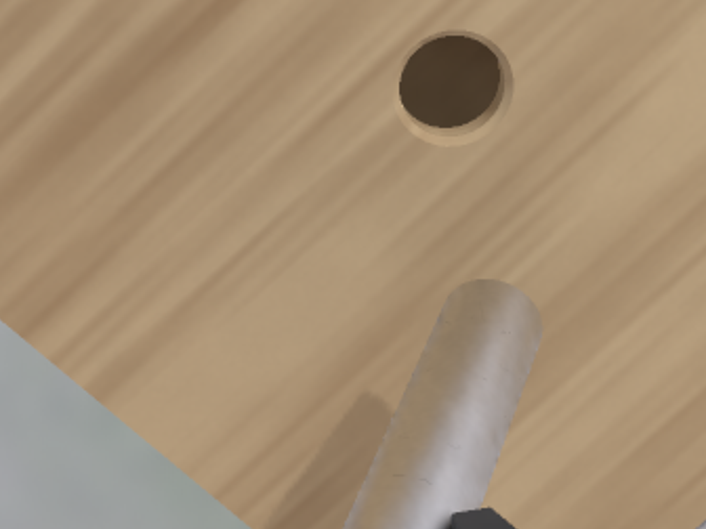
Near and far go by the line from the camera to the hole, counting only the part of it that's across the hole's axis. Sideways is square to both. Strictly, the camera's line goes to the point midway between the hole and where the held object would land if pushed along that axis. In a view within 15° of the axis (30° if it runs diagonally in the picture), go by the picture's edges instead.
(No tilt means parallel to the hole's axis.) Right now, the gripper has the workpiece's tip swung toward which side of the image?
Right
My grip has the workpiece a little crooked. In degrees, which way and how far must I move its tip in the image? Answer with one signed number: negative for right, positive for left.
24°
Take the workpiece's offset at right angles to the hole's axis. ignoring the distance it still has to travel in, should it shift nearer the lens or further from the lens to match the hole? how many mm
nearer the lens, 18 mm
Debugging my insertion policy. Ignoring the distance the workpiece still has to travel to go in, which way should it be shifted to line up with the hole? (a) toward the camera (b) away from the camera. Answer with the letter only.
a
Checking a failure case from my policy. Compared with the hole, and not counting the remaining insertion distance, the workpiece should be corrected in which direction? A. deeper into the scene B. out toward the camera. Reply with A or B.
B
